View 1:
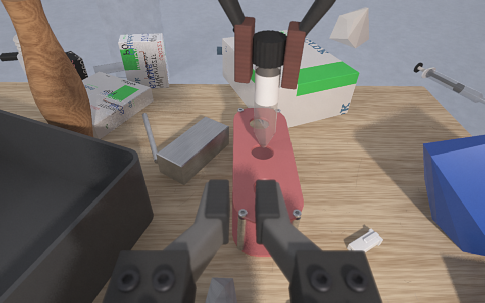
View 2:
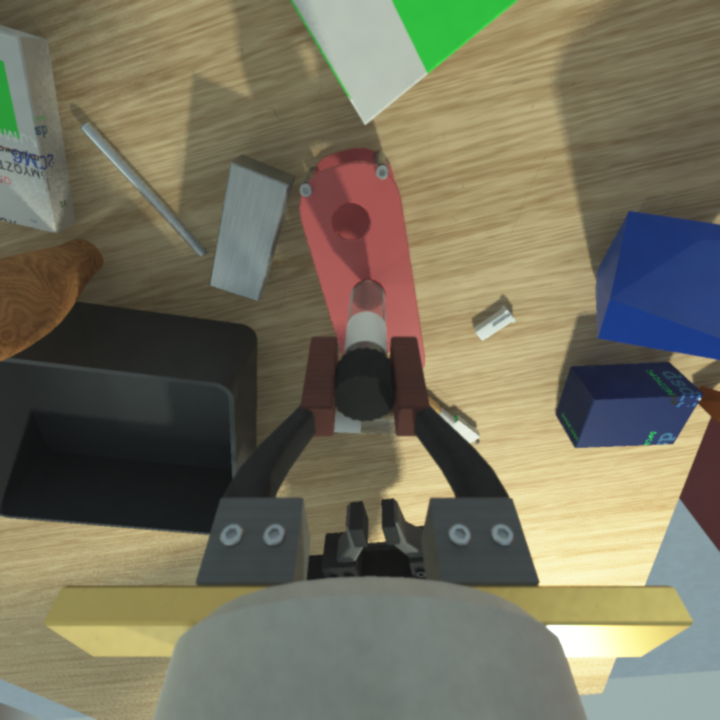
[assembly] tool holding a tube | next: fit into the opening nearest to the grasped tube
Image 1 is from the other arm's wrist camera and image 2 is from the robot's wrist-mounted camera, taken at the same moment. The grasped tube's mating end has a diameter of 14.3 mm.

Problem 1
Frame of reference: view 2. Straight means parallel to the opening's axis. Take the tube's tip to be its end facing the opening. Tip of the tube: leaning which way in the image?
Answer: Right
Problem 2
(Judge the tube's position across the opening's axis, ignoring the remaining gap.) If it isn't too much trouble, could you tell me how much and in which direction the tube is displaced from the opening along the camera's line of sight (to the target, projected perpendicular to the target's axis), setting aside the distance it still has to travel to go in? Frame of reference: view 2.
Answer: 5.6 mm toward the camera
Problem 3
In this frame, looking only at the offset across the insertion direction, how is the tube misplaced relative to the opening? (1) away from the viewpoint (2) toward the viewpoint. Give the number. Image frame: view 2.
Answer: 2
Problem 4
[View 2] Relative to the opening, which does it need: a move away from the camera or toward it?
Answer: away
